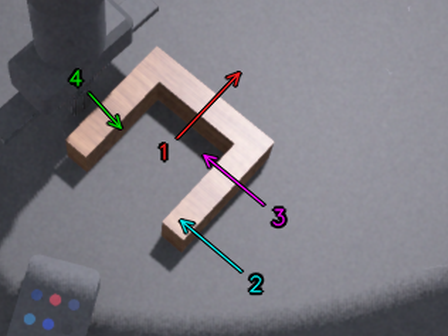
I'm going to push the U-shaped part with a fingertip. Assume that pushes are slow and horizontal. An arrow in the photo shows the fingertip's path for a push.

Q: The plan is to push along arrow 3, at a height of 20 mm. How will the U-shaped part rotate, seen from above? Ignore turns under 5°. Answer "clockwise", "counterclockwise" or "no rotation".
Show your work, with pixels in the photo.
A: The push goes from (263, 204) to (204, 155).
In the photo, it goes mostly left.
The center of mass is at (178, 138).
The push's line passes through the center of mass.
Pushing left, through the center of mass, slides it with almost no turn.
Answer: no rotation
